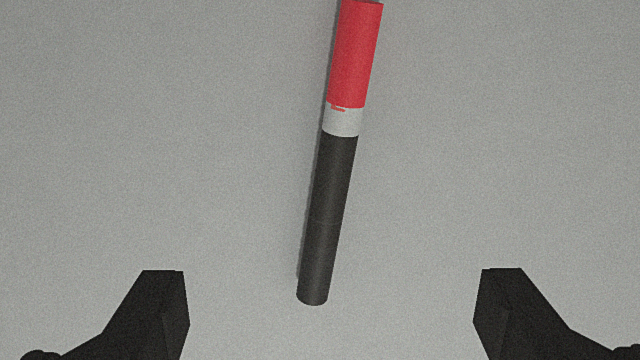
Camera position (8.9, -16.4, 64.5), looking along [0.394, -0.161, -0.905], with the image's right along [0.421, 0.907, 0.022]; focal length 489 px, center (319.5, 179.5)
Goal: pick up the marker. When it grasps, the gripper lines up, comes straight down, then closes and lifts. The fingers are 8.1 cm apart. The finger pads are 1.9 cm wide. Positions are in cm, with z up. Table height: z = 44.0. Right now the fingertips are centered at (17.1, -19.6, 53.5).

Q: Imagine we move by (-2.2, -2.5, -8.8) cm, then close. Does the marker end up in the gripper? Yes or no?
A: No

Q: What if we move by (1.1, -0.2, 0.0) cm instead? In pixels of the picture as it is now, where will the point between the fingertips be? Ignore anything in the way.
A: (342, 326)

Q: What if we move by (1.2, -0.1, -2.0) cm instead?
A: (342, 285)
